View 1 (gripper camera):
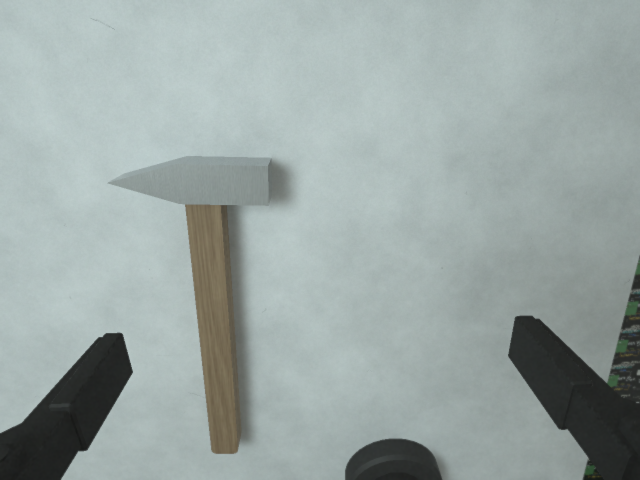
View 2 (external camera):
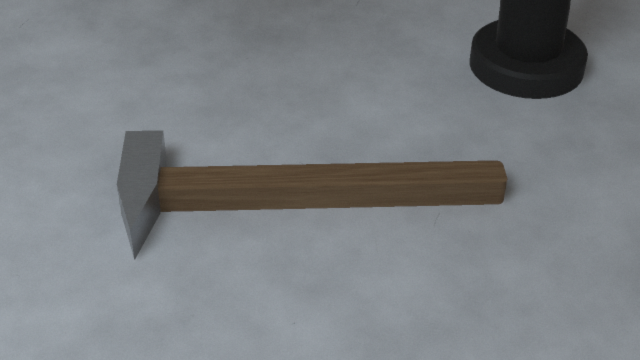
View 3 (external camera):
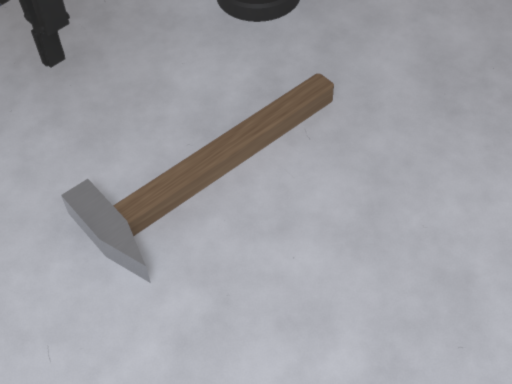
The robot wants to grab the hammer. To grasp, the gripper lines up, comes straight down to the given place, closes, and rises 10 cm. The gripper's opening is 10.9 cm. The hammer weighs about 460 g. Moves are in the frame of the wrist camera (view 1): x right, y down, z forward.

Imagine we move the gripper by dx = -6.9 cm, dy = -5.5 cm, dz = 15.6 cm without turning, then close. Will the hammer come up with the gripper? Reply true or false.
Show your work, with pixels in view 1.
Open fingertips: (136, 205) and (299, 198)
Their height above the table: 1.0 cm
Way in: clear.
The fingers overlap it by 1.5 cm from their tips.
Width at the pads: 6.5 cm
Once gripped, the pads press on it about 5° from head-on.
Weight: about 460 g
Center of mass: (210, 204), 1.0 cm horizontally from the middle of where it's gripped
The pads can hold that.
Answer: true
